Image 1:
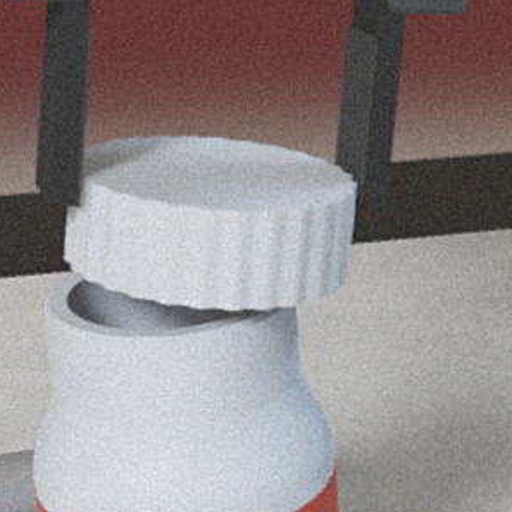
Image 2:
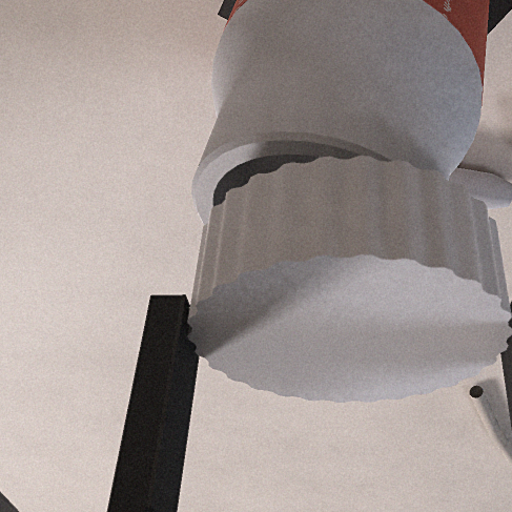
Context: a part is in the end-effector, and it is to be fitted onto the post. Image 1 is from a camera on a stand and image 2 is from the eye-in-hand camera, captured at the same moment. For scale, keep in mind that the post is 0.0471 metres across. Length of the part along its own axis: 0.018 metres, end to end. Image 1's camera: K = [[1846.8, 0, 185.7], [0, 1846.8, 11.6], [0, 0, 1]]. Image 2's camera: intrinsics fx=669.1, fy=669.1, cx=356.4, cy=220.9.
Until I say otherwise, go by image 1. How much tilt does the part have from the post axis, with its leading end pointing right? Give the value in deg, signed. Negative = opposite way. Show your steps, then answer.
Leading end at [206, 262]
10 mm back along its center line: [210, 210]
If it were straight, that would be at [201, 211]
The difference has a component of 8.7 px right
At about 5.38 px/mm, that's 8.7 / 5.38 = 1.6 mm
Its tail end leans asin(1.6 / 10) = 9° that way, so its leading end points left
So: -9
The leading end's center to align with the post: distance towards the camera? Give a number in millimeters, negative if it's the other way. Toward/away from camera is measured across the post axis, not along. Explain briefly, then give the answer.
Image 1: leading end at [206, 262], post at [168, 290]
Image 2: leading end at [350, 253], post at [315, 225]
Let g be the gap along the axis, d the offset away from image 1's camera, and s the offset to the right in image 1
s ≈ 7.4 mm
In image 1 it looks 4.5 mm out along the axis: 0.94 g + 0.35 d = 4.5
In image 2 it looks 3.4 mm out along the axis: 0.82 g - 0.57 d + 0.02 s = 3.4
Solving: g = 4.5 mm, d = 0.8 mm
So: 0.8
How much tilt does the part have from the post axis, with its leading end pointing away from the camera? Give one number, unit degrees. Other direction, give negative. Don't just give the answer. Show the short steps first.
If it were straight, the part would be seen about 70° from end-on
It's seen about 73° from end-on
Its tail end leans 73 - 70 = 3° farther from the camera, so its leading end points closer to the camera
So: -3
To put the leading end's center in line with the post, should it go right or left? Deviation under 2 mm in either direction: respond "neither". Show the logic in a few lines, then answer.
Leading end at [206, 262], post at [168, 290]
Gap along the axis ≈ 4.5 mm
Pushed straight on, it lands at [208, 285]
Its miss has a component of 39.5 px right
Scale that way ≈ 5.34 px/mm
Offset = 39.5 / 5.34 = 7.4 mm
So: left
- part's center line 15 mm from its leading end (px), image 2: [350, 328]
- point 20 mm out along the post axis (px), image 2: [291, 321]
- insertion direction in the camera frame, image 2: [0.16, -0.80, 0.58]
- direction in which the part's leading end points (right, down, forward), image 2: [-0.01, -0.81, 0.59]
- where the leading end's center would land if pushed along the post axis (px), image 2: [354, 233]
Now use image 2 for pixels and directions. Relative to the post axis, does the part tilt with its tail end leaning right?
yes
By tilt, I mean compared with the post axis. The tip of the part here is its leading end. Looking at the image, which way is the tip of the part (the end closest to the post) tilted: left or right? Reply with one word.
left
